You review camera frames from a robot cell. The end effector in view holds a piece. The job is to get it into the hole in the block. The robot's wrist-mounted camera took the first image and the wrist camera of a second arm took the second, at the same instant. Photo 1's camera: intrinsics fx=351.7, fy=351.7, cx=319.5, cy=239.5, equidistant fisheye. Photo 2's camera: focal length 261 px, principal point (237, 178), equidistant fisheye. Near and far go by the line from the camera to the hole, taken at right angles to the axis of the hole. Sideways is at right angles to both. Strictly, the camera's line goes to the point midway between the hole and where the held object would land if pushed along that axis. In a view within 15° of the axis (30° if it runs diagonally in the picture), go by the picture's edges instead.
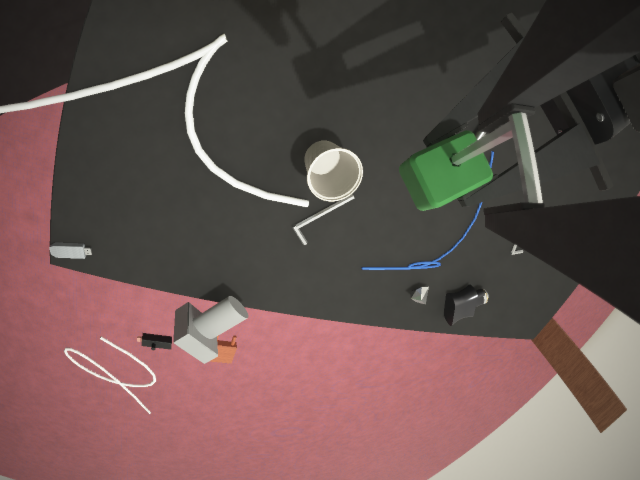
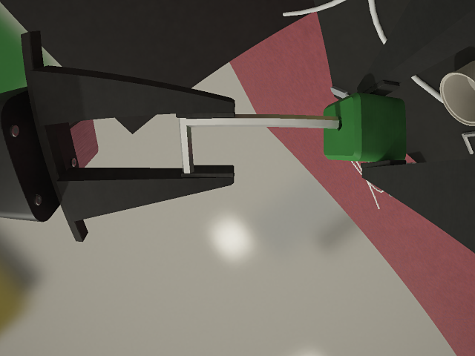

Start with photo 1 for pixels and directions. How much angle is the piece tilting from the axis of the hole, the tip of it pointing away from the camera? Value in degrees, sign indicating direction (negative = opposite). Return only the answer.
+6

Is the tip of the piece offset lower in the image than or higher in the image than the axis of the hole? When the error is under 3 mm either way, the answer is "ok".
ok

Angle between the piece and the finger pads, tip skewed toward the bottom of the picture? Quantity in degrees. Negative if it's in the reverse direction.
-2
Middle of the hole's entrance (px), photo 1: (456, 159)
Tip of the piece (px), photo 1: (456, 159)
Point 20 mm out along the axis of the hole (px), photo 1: (475, 149)
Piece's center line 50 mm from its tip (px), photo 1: (502, 133)
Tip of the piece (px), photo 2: (338, 122)
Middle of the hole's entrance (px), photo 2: (338, 122)
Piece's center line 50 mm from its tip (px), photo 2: (212, 120)
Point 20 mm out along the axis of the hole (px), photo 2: (291, 120)
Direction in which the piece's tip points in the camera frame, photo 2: [1.00, 0.01, -0.07]
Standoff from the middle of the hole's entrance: 0 mm
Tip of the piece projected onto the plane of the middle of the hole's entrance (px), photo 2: (338, 122)
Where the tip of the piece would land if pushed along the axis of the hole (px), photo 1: (456, 159)

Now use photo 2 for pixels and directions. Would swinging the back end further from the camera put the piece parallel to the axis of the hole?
No

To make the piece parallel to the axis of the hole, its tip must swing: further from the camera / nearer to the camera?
Further
